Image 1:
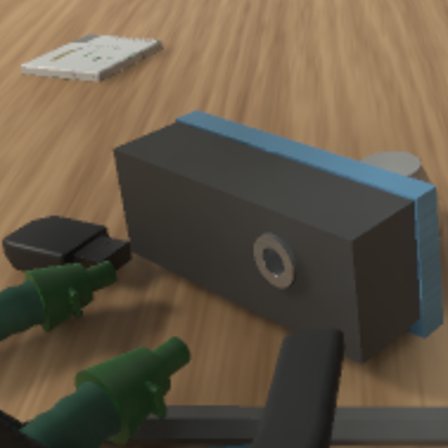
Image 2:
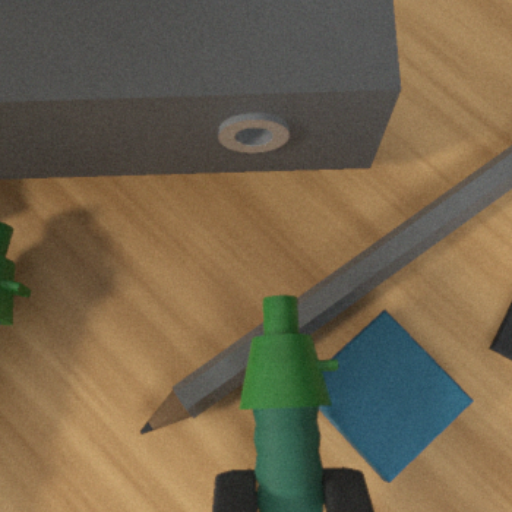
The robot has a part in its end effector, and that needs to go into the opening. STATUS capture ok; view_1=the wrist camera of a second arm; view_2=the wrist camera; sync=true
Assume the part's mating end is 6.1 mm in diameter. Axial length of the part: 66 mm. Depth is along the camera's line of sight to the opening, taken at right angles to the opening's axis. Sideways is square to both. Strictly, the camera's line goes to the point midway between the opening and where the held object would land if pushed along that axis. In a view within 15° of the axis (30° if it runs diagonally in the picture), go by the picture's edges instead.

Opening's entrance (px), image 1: (273, 261)
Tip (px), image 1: (181, 349)
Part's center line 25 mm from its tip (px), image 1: (72, 429)
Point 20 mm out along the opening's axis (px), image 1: (202, 305)
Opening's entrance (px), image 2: (253, 137)
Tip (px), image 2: (279, 297)
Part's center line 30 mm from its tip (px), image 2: (289, 476)
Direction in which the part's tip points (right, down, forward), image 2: [-0.04, -0.98, 0.19]
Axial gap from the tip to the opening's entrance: 28.9 mm
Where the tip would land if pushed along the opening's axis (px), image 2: (274, 145)
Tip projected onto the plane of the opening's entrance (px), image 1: (286, 281)
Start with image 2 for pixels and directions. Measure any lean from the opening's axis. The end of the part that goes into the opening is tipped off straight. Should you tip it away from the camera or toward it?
away
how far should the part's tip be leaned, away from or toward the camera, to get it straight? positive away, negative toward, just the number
+3°
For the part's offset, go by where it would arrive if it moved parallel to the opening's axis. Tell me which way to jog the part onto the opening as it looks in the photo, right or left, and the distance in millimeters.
Left, 3.7 millimeters
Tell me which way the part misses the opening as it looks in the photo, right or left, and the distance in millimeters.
Right, 3.7 millimeters
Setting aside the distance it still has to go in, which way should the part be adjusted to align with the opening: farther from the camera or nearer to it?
Nearer
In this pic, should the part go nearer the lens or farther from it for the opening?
Nearer
